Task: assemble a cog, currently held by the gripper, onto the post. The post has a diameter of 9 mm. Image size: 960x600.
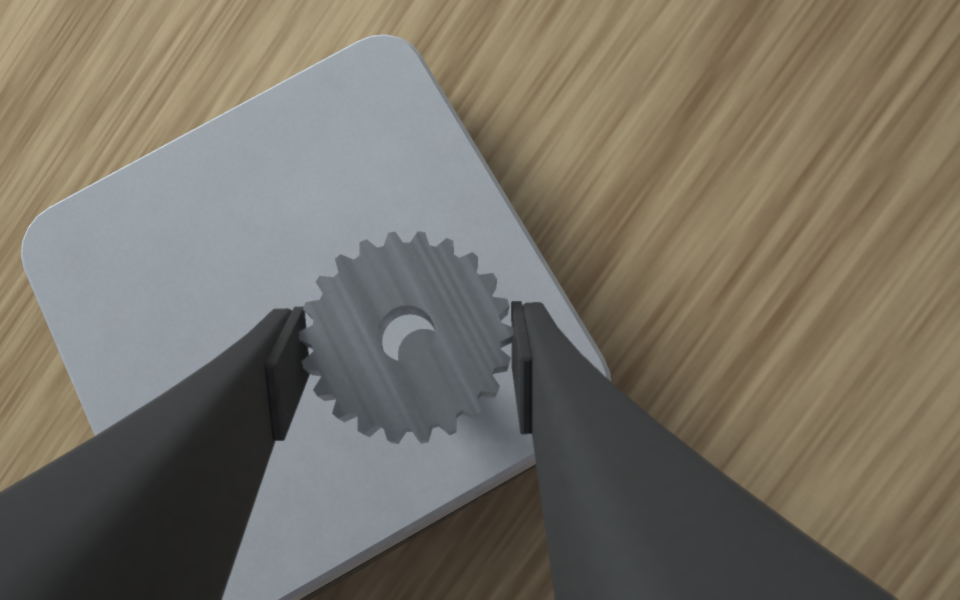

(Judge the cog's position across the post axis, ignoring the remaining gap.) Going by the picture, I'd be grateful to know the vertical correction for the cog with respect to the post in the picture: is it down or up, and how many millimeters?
Down, 1.4 mm
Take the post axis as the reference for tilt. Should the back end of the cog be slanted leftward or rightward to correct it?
It should be slanted leftward.
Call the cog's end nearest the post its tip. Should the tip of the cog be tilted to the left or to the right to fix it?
The tip should be tilted to the right.
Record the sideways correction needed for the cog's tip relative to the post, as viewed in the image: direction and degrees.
Right, 5°
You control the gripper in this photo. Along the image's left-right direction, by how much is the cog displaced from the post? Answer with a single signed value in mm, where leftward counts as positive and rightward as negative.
+1.6 mm
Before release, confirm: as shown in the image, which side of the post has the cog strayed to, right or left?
Left
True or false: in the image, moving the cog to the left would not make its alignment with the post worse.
False
